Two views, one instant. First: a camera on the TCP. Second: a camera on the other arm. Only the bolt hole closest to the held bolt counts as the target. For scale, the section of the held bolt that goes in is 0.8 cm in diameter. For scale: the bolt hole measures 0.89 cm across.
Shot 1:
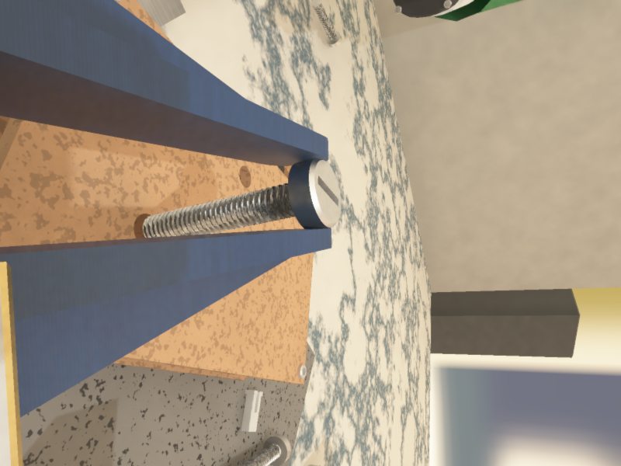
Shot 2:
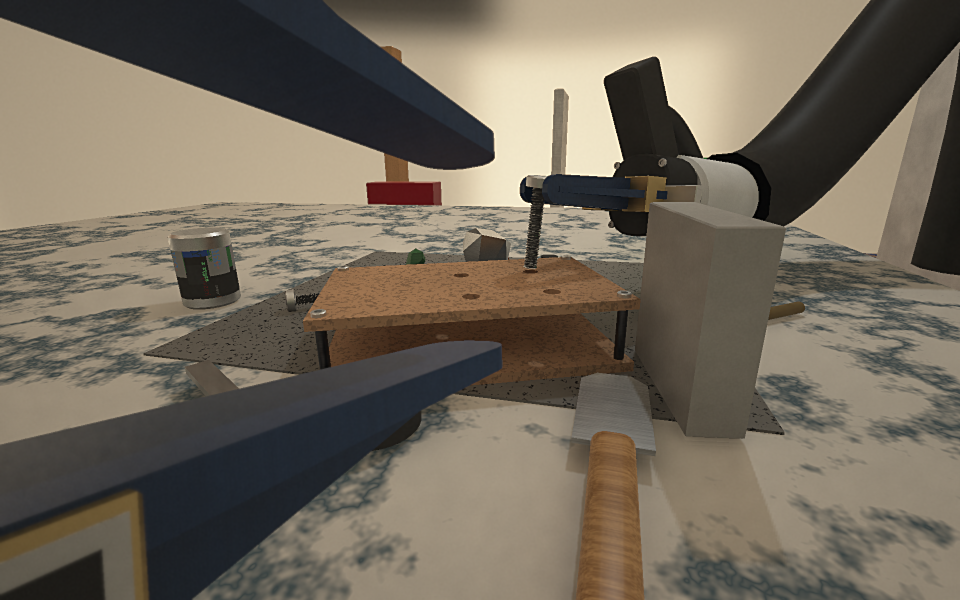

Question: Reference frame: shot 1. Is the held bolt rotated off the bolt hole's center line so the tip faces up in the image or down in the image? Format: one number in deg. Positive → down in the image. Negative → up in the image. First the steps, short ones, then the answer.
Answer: Tip at (153, 230)
50 mm back along its center line: (321, 193)
If it were straight, that would be at (328, 210)
The difference has a component of 17.4 px up in the image
At about 4.62 px/mm, that's 17.4 / 4.62 = 3.8 mm
Its back end leans asin(3.8 / 50) = 4° that way, so its tip points down in the image
=> 4

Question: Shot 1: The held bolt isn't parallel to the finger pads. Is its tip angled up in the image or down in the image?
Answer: Down

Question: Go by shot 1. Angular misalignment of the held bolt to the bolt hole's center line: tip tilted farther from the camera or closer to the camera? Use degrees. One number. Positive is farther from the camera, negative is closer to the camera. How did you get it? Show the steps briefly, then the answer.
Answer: If it were straight, the held bolt would be seen about 46° from end-on
It's seen about 43° from end-on
Its back end leans 46 - 43 = 3° closer to the camera, so its tip points farther from the camera
=> 3
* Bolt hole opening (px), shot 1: (146, 229)
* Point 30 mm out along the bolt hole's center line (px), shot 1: (241, 218)
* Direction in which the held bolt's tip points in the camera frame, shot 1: [-0.89, 0.15, 0.43]
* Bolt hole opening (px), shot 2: (530, 271)
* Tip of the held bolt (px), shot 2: (530, 267)
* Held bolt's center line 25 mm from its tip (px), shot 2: (535, 224)
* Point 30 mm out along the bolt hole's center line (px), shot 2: (531, 219)
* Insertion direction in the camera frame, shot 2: [0.01, 0.95, 0.30]
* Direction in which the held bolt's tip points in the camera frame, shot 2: [-0.07, 0.94, 0.33]
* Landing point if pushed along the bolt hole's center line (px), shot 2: (530, 271)
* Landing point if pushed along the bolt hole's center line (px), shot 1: (146, 230)
